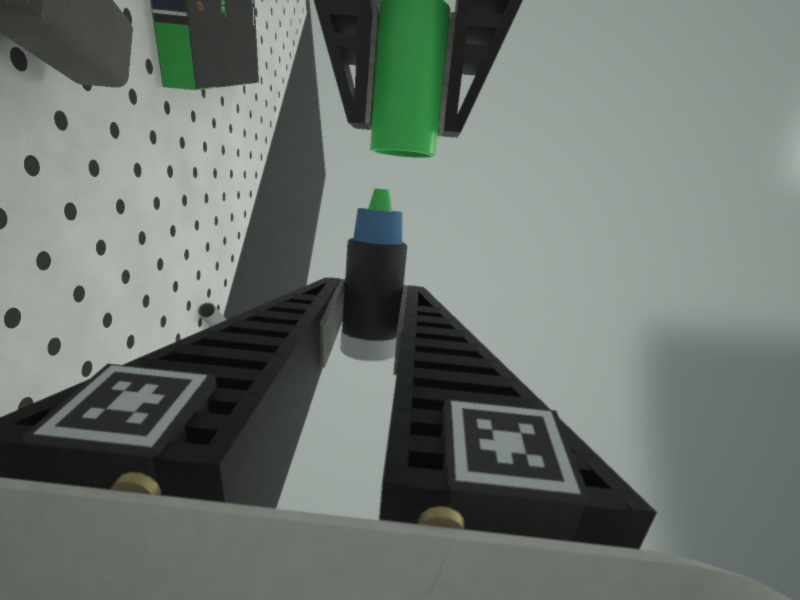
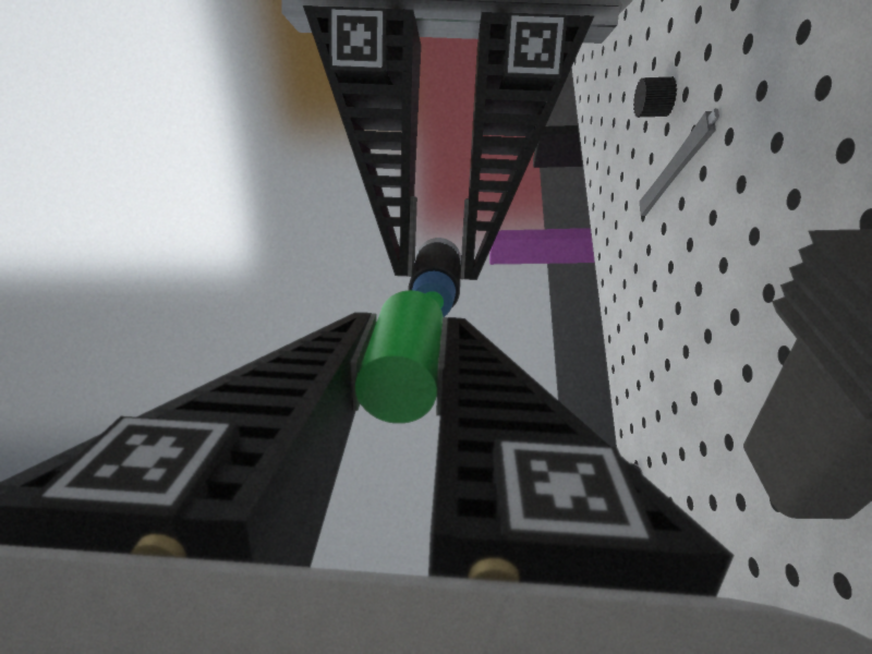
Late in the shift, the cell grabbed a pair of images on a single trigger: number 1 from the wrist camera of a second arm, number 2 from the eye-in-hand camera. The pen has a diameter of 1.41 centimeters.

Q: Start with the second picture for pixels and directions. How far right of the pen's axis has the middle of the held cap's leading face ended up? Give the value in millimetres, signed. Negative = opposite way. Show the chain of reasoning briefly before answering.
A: Leading end at (411, 319), pen at (431, 309)
Gap along the axis ≈ 9.7 mm
Pushed straight on, it lands at (414, 305)
Its miss has a component of 16.9 px left
Scale that way ≈ 3.32 px/mm
Offset = 16.9 / 3.32 = 5.1 mm
Final answer: -5.1

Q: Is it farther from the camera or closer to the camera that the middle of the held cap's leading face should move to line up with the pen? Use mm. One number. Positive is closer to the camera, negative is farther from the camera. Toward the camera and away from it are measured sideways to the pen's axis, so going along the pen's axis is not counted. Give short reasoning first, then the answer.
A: The second picture: leading end at (411, 319), pen at (431, 309)
The first picture: leading end at (402, 153), pen at (381, 188)
Let g be the gap along the axis, d the offset away from the second picture's camera, and s the offset to the right in the second picture
s ≈ -5.1 mm
In the second picture it looks 3.5 mm out along the axis: 0.41 g + 0.91 d + 0.04 s = 3.5
In the first picture it looks 9.7 mm out along the axis: 1.0 g - 0.01 d = 9.7
Solving: g = 9.7 mm, d = -0.3 mm
Final answer: -0.3

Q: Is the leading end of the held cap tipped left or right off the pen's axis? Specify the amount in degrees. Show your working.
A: Leading end at (411, 319)
30 mm back along its center line: (398, 377)
If it were straight, that would be at (398, 375)
The difference has a component of 0.4 px right
At about 4.39 px/mm, that's 0.4 / 4.39 = 0.1 mm
Its rear end leans asin(0.1 / 30) = 0° that way
Final answer: 0 degrees
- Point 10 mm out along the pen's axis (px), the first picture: (384, 151)
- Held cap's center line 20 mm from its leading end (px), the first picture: (409, 74)
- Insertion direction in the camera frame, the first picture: [-0.09, 0.97, 0.23]
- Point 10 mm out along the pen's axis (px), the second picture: (429, 323)
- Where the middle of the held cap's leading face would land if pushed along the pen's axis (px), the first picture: (399, 190)

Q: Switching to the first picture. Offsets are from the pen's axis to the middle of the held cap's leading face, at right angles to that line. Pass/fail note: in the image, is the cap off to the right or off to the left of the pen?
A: Off to the right
